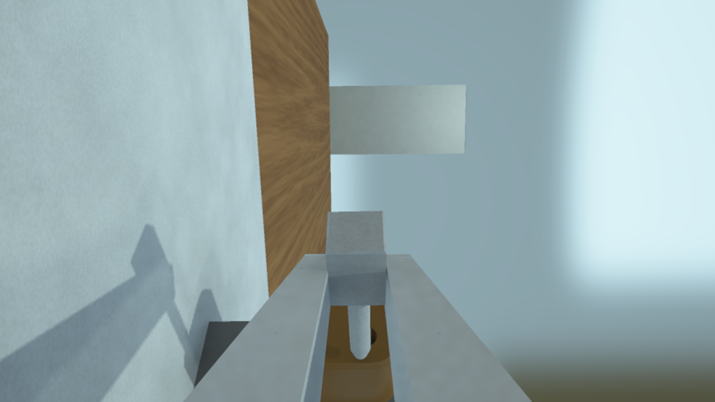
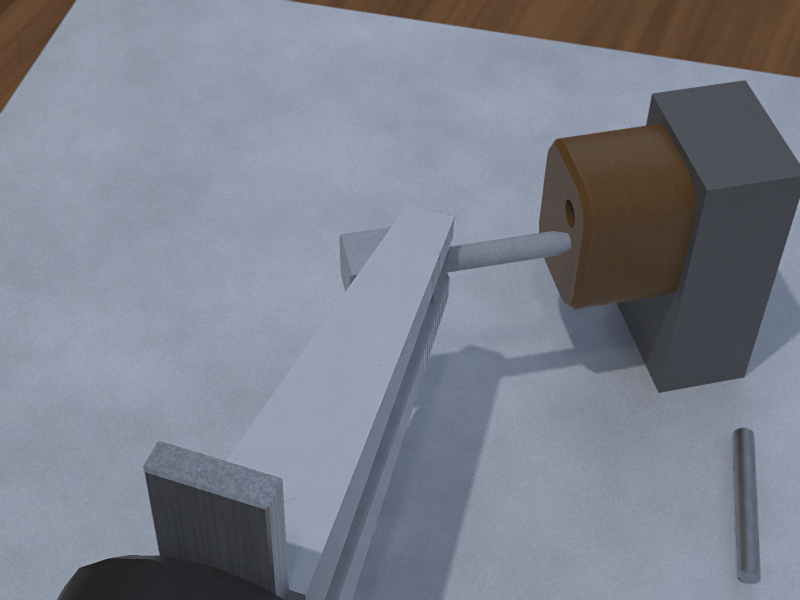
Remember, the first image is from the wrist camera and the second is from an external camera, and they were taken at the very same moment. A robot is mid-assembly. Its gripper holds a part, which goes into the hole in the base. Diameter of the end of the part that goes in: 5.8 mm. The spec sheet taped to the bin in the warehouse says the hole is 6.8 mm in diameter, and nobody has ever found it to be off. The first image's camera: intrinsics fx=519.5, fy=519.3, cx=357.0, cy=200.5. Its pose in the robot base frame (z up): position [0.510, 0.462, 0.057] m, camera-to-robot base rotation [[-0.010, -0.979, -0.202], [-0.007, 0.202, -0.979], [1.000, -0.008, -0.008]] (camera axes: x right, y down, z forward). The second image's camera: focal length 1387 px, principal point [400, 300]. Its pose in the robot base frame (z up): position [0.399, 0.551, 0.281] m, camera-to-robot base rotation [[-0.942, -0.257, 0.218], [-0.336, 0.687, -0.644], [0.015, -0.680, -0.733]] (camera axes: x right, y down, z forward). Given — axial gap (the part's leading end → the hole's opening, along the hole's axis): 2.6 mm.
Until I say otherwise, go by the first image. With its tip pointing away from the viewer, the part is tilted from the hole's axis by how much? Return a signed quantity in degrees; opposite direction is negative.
-1
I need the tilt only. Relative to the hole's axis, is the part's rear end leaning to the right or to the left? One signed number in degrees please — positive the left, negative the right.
1
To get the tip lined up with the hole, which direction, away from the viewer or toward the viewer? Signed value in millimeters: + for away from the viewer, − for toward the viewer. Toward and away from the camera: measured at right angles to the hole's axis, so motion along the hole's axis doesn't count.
7
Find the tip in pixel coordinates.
[360, 353]
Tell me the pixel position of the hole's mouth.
[365, 336]
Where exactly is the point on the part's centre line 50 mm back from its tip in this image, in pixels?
[356, 237]
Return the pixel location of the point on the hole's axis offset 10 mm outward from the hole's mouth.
[365, 318]
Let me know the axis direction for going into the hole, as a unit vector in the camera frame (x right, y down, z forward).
[0.01, 0.71, 0.70]
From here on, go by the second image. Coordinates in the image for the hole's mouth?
[570, 213]
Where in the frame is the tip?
[568, 241]
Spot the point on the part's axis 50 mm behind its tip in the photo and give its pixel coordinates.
[355, 273]
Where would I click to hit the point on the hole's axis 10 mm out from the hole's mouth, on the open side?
[529, 220]
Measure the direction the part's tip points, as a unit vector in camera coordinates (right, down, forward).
[0.98, -0.15, 0.15]
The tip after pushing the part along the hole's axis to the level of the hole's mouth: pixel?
[579, 239]
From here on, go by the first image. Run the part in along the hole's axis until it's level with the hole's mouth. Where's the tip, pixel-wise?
[360, 357]
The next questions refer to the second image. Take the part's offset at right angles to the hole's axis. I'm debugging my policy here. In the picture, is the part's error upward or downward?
Downward
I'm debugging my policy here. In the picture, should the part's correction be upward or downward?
Upward
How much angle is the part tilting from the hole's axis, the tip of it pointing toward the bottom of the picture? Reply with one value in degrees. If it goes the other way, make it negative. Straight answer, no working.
0
